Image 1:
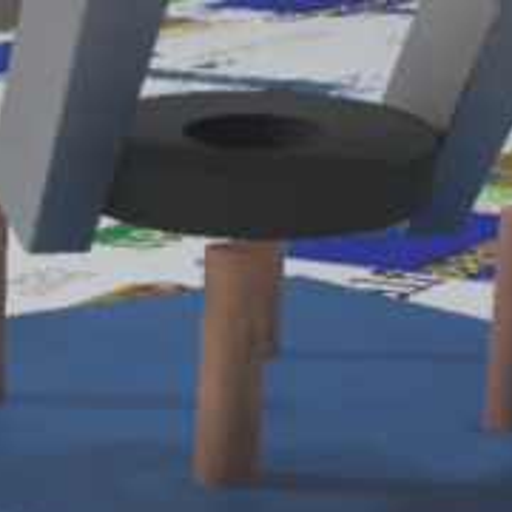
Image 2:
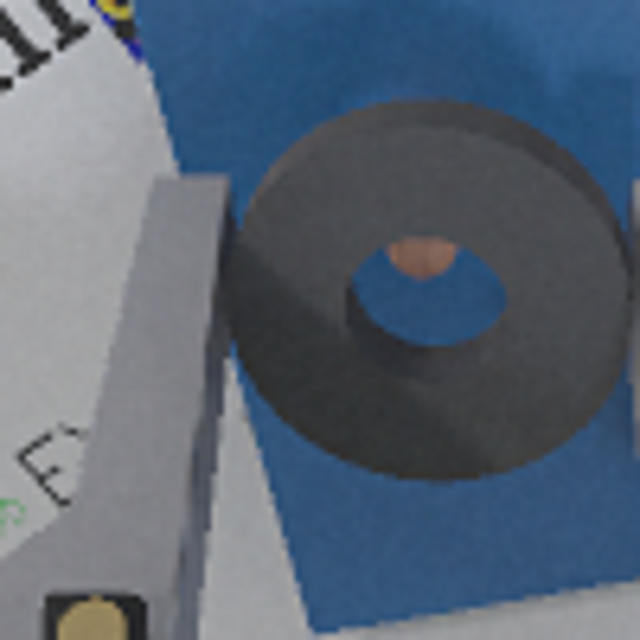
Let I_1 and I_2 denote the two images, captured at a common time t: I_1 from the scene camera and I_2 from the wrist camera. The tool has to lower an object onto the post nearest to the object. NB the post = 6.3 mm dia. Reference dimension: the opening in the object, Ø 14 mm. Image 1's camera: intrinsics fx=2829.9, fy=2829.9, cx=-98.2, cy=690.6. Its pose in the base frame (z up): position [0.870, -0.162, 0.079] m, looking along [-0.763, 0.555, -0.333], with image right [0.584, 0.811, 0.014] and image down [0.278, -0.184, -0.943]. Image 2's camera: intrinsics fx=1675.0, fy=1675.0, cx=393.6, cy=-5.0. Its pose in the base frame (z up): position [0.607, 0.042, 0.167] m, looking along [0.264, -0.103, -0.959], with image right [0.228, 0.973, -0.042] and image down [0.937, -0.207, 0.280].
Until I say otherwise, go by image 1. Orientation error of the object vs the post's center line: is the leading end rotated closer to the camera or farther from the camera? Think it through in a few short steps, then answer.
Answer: If it were straight, the object would be seen about 81° from end-on
It's seen about 75° from end-on
Its rear end leans 81 - 75 = 6° closer to the camera, so its leading end points farther from the camera
Final answer: Farther
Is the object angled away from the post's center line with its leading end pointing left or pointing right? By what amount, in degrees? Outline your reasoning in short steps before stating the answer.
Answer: Leading end at (252, 191)
10 mm back along its center line: (257, 87)
If it were straight, that would be at (258, 85)
The difference has a component of 1.4 px left
At about 10.64 px/mm, that's 1.4 / 10.64 = 0.1 mm
Its rear end leans asin(0.1 / 10) = 1° that way, so its leading end points right
Final answer: Right, 1°
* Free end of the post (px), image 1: (238, 247)
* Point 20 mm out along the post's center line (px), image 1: (249, 36)
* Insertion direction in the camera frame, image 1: [-0.01, 0.94, 0.33]
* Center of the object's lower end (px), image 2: (432, 276)
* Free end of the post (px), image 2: (422, 245)
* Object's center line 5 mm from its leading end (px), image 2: (427, 307)
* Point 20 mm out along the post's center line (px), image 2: (415, 353)
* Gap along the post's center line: 5.4 mm
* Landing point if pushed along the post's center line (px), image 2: (433, 250)
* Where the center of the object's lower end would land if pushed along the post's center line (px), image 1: (249, 247)
